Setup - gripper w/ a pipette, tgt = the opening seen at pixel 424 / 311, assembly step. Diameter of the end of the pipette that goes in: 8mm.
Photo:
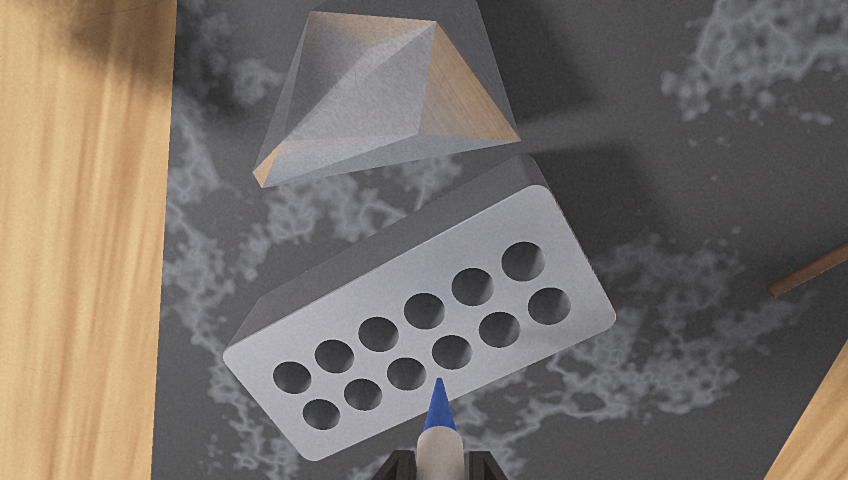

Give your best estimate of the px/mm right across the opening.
3.7

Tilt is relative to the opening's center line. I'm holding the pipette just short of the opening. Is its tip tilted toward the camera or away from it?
Away from the camera.

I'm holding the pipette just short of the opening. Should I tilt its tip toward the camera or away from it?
Toward the camera.

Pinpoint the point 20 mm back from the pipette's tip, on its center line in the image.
(439, 433)

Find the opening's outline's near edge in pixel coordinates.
(425, 292)

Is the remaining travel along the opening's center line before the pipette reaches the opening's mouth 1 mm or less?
no

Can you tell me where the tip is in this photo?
(439, 380)

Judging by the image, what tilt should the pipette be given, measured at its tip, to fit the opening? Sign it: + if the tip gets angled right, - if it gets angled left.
1.9°

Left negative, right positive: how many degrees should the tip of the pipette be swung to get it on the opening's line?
1.9°

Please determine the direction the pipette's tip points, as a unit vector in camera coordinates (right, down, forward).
[0.02, -0.36, 0.93]

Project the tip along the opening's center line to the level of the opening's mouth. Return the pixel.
(441, 341)

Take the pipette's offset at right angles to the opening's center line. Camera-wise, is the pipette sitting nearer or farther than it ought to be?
farther

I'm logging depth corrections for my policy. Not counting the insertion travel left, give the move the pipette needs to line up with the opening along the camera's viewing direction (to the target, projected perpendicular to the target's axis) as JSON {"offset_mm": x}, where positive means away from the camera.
{"offset_mm": -8.8}
